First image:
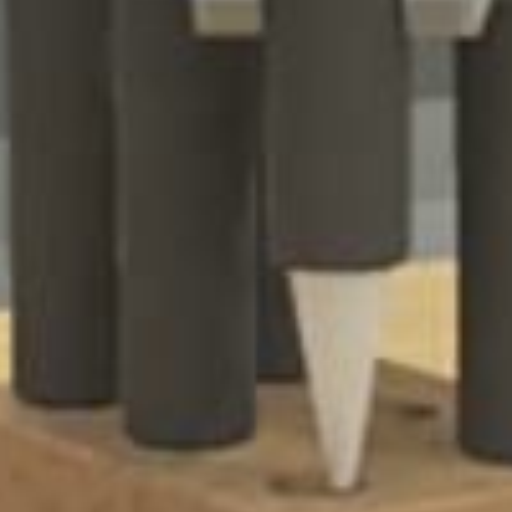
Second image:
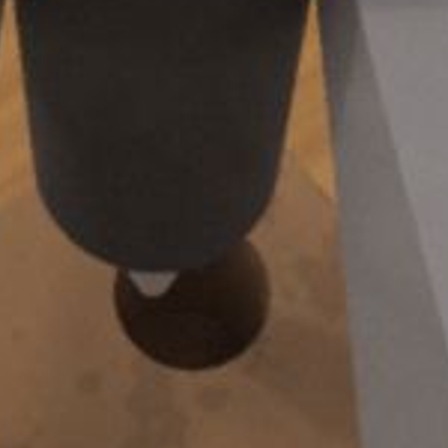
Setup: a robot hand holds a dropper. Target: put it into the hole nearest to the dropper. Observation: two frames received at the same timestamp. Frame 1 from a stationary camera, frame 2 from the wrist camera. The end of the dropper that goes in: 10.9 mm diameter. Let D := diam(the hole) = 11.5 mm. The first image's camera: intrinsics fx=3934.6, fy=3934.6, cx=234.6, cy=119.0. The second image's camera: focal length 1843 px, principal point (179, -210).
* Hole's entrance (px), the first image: (316, 485)
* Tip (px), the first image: (342, 485)
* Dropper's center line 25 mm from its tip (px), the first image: (340, 252)
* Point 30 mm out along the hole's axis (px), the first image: (313, 205)
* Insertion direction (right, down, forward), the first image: [0.01, 0.99, 0.13]
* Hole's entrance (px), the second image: (192, 291)
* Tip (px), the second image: (152, 281)
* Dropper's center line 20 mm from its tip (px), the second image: (155, 180)
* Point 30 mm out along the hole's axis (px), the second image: (206, 131)
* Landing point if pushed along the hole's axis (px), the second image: (152, 281)
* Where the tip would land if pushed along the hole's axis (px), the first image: (342, 487)
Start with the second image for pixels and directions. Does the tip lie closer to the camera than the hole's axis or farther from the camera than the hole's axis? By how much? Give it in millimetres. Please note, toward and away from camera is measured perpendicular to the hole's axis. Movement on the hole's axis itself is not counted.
0.5 mm farther
